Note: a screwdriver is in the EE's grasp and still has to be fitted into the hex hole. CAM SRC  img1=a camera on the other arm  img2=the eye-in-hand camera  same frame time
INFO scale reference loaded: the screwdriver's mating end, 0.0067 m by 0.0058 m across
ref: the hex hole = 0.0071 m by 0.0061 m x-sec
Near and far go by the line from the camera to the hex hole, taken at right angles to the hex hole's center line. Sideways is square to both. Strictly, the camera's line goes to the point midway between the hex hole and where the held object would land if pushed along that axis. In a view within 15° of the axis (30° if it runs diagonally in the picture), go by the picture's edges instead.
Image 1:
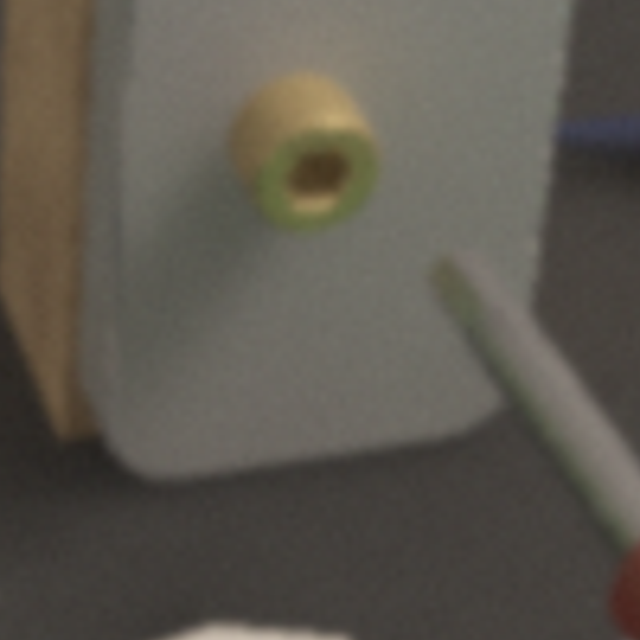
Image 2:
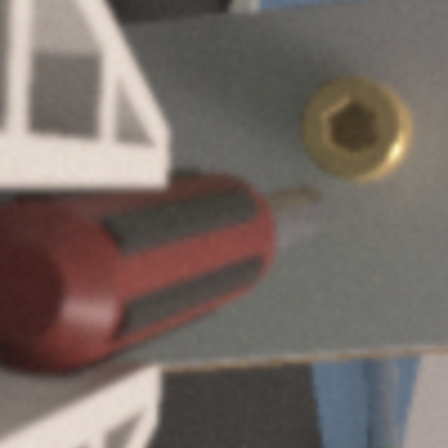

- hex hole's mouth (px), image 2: (350, 127)
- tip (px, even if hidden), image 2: (305, 210)
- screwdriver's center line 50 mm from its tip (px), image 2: (205, 238)
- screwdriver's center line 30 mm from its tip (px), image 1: (589, 458)
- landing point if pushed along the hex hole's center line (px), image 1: (413, 206)
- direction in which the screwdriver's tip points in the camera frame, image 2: [0.29, -0.02, 0.96]
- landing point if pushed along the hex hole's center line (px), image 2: (321, 210)

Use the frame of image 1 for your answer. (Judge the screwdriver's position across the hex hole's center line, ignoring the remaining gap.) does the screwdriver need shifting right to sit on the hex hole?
no
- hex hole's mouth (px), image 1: (319, 178)
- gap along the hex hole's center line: 12 mm

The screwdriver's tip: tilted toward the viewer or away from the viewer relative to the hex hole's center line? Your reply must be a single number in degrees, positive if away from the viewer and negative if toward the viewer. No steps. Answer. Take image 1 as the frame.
-3.2

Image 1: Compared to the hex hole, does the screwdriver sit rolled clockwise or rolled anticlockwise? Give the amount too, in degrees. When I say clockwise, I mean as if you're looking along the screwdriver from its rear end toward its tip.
clockwise, 7.3°

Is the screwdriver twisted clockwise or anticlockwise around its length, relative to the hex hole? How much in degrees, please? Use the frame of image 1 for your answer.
clockwise, 7.3°
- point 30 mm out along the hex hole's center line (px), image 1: (423, 352)

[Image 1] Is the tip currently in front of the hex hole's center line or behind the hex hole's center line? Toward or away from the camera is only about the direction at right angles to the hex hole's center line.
behind
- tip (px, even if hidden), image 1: (454, 270)
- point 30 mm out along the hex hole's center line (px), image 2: (310, 114)
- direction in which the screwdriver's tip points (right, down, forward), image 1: [-0.38, -0.51, 0.77]

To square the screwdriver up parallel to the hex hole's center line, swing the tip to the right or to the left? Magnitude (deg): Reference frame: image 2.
left, 1.2°

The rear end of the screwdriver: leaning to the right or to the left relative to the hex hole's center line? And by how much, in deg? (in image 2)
left, 1.2°
